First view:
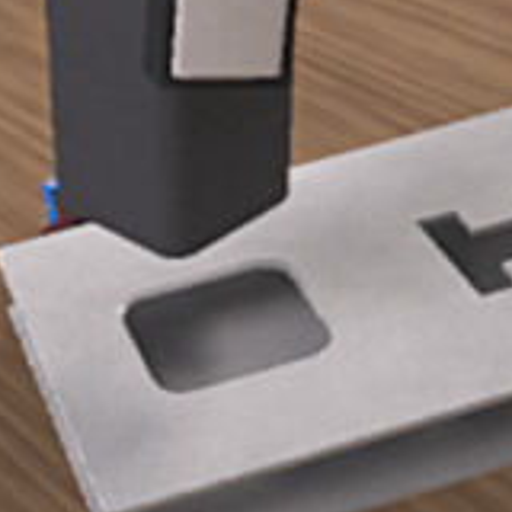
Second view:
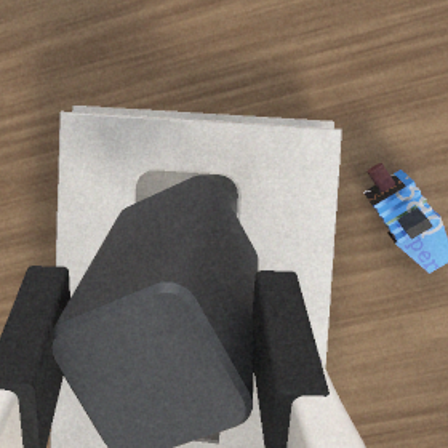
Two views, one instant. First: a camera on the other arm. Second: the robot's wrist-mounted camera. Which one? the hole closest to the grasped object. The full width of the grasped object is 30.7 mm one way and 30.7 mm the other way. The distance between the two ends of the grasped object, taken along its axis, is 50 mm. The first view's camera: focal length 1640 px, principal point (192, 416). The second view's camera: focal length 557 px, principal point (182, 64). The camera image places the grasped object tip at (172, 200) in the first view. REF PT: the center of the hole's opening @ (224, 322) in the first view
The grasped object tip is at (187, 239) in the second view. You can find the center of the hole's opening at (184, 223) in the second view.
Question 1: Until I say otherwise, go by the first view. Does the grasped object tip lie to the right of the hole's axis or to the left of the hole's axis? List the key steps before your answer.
Tip at (172, 200), hole at (224, 322)
Gap along the axis ≈ 24.6 mm
Pushed straight in, it lands at (192, 321)
Its miss has a component of 30.7 px to the left
Scale that way ≈ 5.69 px/mm
Offset = 30.7 / 5.69 = 5.4 mm
=> Left

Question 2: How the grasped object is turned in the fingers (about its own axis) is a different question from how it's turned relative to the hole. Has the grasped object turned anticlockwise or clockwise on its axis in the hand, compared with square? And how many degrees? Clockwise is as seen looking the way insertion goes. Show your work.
Across its tip, its midline runs from (112, 172) to (236, 230)
Square in the fingers, that would run from (149, 161) to (198, 243)
So it's rolled about 30° anticlockwise
=> Anticlockwise, 30°

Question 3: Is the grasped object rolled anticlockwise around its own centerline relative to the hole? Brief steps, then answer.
Across its tip, its midline runs from (112, 172) to (236, 230)
Matched to the hole, that would run from (149, 161) to (198, 243)
So it's rolled about 30° anticlockwise
=> Yes

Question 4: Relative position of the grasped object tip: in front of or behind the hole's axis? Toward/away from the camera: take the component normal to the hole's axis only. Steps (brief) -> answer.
The first view: tip at (172, 200), hole at (224, 322)
The second view: tip at (187, 239), hole at (184, 223)
Let g be the gap along the axis, d the offset away from the first view's camera, and s the offset to the right in the first view
s ≈ -5.4 mm
In the first view it looks 21.3 mm out along the axis: 0.83 g + 0.56 d + 0.01 s = 21.3
In the second view it looks 1.8 mm across the axis (right is positive): 1.0 d - 0.01 s = 1.8
Solving: g = 24.5 mm, d = 1.7 mm
=> Behind

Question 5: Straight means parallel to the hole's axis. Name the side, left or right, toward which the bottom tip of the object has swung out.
left

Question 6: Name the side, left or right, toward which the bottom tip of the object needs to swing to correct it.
right
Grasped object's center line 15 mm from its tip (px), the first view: (172, 120)
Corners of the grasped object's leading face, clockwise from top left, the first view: (53, 203), (168, 143), (292, 198), (177, 265)
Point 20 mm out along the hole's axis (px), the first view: (209, 224)
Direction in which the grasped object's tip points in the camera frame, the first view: [0.00, 0.79, 0.61]
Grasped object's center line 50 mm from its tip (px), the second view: (146, 378)
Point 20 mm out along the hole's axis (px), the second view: (177, 249)
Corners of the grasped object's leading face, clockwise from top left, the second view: (117, 214), (209, 172), (259, 264), (167, 302)
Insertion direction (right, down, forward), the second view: [0.10, -0.07, 0.99]
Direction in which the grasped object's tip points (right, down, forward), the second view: [0.15, -0.19, 0.97]
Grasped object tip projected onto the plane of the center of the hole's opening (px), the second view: (194, 209)
